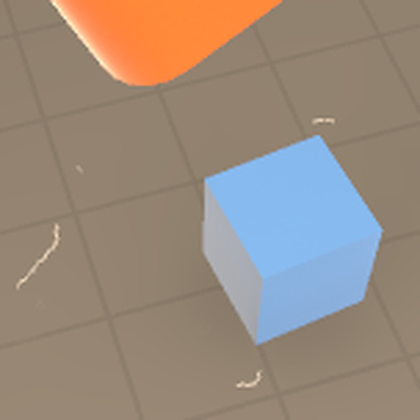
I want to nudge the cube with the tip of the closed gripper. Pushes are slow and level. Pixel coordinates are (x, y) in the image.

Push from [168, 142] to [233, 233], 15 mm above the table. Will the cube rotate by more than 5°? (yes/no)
yes

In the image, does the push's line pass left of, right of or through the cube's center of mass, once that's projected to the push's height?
Left of it

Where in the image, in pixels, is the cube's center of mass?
[286, 242]
